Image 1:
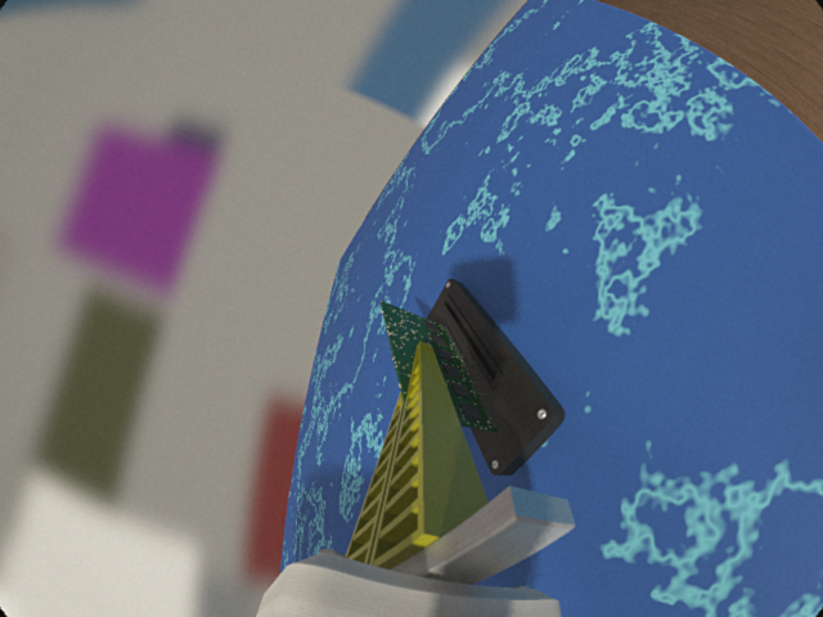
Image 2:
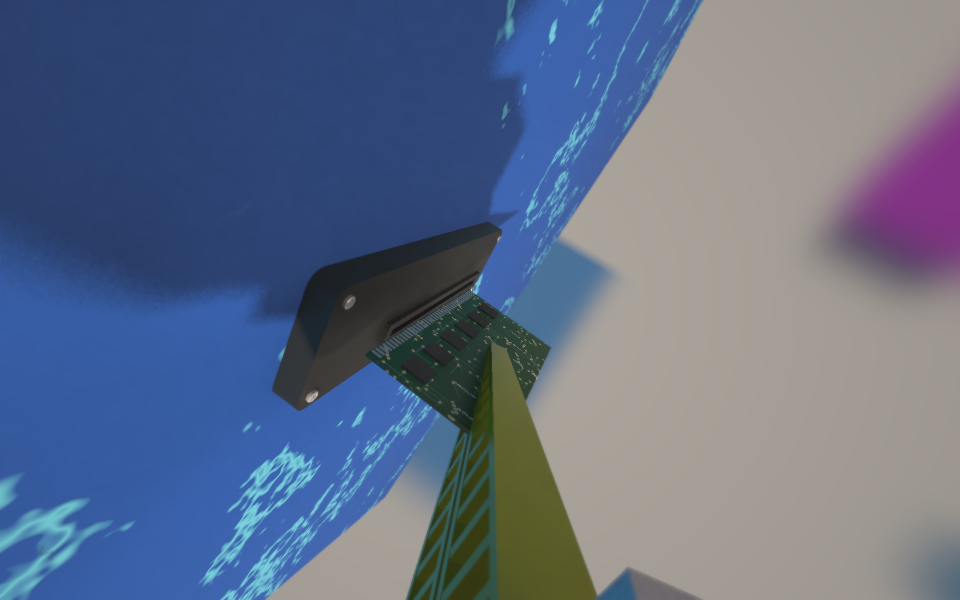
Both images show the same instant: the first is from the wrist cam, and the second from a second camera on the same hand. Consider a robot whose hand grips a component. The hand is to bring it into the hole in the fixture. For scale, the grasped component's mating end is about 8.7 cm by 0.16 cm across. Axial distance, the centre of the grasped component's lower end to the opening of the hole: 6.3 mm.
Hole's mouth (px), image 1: (465, 333)
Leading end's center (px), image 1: (468, 371)
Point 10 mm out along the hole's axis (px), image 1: (452, 328)
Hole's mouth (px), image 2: (441, 301)
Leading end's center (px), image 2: (429, 314)
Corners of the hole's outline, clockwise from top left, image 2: (393, 329), (475, 278), (472, 283), (389, 336)
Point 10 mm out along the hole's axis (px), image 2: (458, 313)
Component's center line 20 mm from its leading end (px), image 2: (470, 344)
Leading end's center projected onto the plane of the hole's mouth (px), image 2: (416, 305)
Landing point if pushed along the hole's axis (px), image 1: (476, 373)

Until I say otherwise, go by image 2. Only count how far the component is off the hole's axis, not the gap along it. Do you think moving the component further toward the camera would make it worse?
Yes

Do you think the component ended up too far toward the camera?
Yes

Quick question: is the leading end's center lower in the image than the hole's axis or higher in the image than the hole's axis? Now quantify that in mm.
7.2 mm lower

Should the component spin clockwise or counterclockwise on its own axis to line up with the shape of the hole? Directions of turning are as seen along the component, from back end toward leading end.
Counterclockwise

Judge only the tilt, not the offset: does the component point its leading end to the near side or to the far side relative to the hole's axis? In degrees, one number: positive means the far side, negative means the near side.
-1.2
